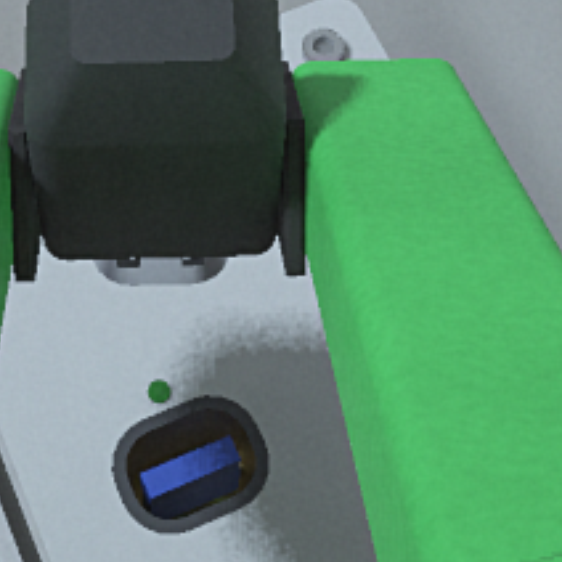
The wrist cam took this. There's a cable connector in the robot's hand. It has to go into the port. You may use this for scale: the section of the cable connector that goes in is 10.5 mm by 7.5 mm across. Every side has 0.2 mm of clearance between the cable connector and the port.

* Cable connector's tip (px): (160, 239)
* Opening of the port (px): (190, 463)
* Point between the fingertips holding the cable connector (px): (156, 134)
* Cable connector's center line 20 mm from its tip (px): (155, 112)
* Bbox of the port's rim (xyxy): [126, 409, 255, 519]
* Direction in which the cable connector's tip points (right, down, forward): [0.04, 0.58, 0.81]
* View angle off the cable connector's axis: 24.5 degrees
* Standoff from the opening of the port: 28.2 mm
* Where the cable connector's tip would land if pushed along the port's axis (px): (163, 373)
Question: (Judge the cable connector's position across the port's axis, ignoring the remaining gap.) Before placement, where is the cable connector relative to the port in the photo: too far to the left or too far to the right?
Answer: It's too far to the left.
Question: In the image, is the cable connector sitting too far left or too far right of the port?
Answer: Left
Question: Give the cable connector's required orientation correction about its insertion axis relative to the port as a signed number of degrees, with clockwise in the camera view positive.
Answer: -22.0°
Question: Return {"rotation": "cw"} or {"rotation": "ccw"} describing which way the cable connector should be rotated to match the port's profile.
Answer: {"rotation": "ccw"}
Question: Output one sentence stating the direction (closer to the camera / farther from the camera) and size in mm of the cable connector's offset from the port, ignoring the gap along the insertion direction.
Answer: The cable connector is 7.9 mm farther from the camera.
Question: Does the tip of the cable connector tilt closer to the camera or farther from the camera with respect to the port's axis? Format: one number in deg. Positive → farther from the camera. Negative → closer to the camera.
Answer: -0.5
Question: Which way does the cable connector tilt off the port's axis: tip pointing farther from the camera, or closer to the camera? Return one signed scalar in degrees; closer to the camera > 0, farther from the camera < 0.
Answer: 0.5
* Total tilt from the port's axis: 0.6 degrees
